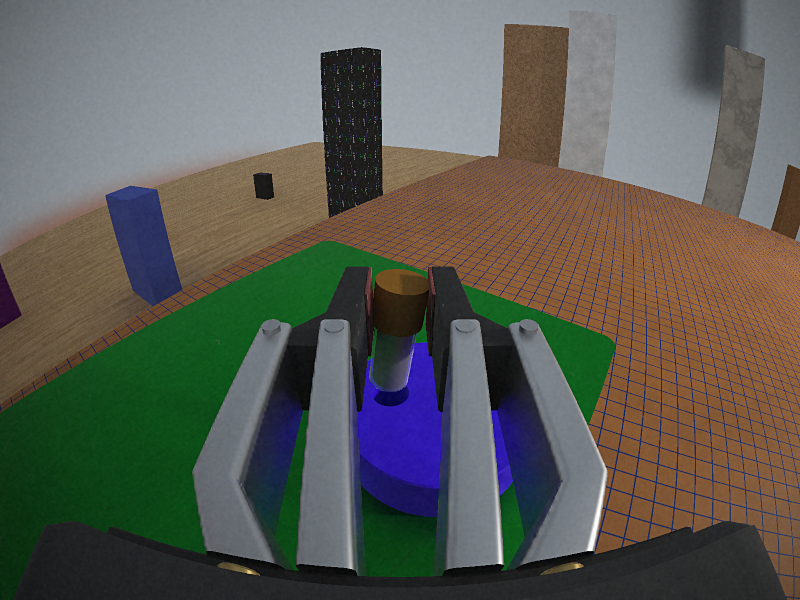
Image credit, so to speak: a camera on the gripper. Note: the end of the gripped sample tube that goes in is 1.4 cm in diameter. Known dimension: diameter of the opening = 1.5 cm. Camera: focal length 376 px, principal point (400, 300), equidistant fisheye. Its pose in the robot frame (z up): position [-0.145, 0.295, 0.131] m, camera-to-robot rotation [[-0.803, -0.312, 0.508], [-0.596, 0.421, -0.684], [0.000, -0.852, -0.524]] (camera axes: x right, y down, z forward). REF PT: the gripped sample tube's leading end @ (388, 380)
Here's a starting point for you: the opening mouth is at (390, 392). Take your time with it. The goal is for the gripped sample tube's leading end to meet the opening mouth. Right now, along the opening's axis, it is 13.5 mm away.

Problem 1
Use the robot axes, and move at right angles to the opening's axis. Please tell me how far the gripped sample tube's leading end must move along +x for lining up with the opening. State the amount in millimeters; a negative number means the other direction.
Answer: 4

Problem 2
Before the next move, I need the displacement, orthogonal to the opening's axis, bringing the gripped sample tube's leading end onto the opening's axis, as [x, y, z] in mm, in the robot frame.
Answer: [3.7, -5.7, 0.0]

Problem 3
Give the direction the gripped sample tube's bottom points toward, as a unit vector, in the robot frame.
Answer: [0.08, 0.10, -0.99]

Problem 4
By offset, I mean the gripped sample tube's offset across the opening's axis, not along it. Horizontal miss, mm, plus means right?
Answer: -1 mm

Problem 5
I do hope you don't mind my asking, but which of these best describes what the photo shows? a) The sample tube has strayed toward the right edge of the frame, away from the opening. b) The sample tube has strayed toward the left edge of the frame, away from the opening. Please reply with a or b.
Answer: b

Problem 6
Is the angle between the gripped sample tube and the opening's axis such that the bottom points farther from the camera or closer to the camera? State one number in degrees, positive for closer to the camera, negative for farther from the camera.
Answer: 1.4

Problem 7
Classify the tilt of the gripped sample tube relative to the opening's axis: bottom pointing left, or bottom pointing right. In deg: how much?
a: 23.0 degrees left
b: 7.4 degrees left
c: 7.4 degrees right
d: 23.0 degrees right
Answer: b

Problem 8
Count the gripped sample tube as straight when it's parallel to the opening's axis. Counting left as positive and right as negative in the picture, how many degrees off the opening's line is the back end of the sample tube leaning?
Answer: -7.4°

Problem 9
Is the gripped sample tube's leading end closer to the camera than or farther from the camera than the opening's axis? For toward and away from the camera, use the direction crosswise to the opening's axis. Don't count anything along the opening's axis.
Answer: closer

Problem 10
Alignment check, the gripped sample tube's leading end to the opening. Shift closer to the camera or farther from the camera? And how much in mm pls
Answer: farther, 7 mm

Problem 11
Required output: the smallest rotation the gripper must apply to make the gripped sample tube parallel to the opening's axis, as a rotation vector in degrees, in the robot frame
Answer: [-6, 5, 0]
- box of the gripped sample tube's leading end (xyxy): [370, 368, 405, 392]
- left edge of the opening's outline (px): (371, 393)
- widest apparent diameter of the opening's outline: 38 px
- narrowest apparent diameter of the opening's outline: 27 px
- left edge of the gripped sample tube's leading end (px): (370, 378)
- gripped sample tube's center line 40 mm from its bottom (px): (402, 282)
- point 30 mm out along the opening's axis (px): (388, 332)
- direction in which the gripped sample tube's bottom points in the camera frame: [-0.13, 0.86, 0.49]
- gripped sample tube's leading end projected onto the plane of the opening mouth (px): (388, 405)
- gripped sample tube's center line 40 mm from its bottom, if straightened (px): (385, 283)
